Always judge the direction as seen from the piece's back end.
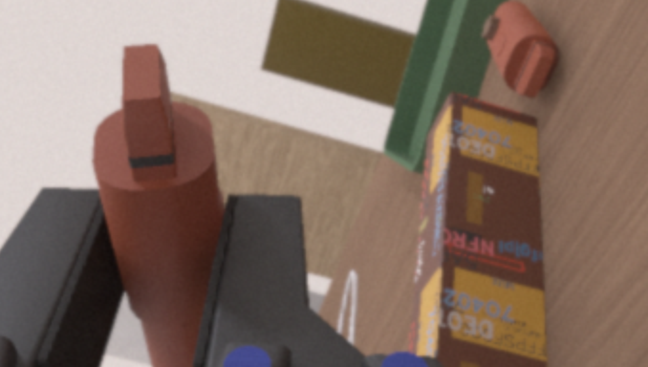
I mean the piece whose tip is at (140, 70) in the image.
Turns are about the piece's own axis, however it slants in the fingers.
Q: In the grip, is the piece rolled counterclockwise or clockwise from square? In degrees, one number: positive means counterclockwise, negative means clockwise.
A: -13
